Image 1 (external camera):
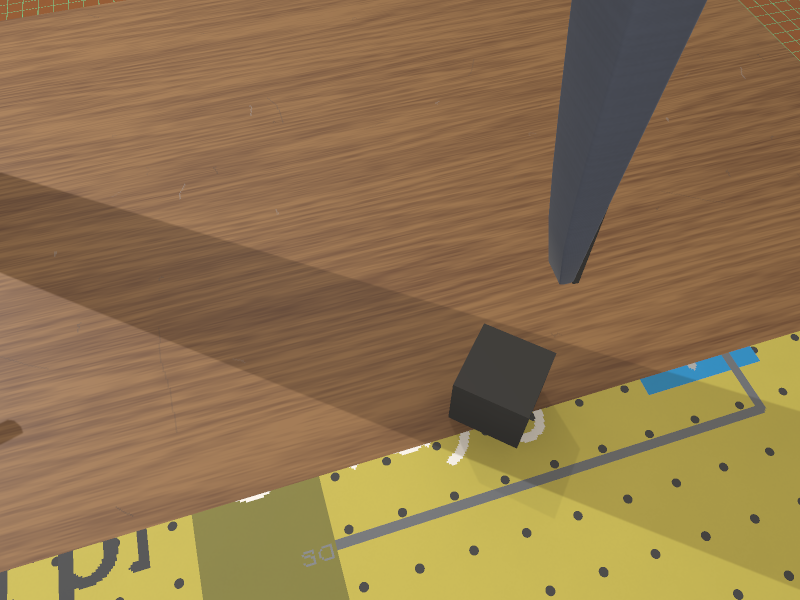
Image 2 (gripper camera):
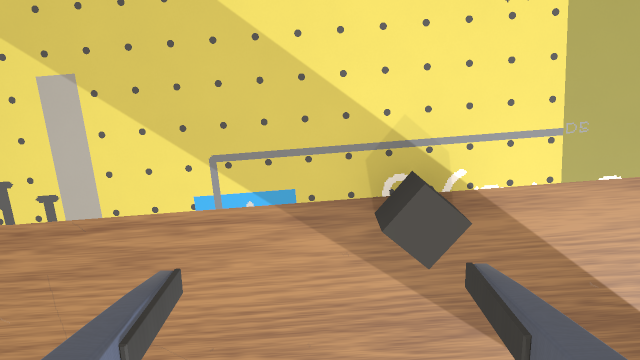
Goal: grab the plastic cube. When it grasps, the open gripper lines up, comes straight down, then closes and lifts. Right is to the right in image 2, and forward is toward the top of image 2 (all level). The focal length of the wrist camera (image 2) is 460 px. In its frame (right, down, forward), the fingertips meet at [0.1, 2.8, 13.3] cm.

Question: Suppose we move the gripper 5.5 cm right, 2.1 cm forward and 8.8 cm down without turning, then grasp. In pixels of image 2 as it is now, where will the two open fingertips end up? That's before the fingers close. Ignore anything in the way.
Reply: [351, 157] and [526, 153]

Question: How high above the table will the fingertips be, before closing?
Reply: 1.1 cm

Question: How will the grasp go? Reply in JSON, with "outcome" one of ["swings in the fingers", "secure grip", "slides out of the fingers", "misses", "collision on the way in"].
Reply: {"outcome": "misses"}

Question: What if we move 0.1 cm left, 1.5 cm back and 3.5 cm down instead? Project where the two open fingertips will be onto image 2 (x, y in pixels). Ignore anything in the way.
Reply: [208, 276] and [430, 271]

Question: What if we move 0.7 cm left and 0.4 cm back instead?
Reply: [158, 294] and [439, 287]

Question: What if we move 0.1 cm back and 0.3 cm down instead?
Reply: [185, 280] and [461, 274]

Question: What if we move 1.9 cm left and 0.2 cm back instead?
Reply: [116, 287] and [398, 281]

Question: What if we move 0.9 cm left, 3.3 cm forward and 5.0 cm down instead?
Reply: [192, 144] and [408, 139]

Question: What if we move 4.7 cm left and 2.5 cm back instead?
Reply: [33, 357] and [304, 352]

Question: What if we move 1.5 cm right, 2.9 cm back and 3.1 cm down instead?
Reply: [253, 318] and [475, 313]

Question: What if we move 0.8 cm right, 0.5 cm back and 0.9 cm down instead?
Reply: [215, 284] and [479, 278]
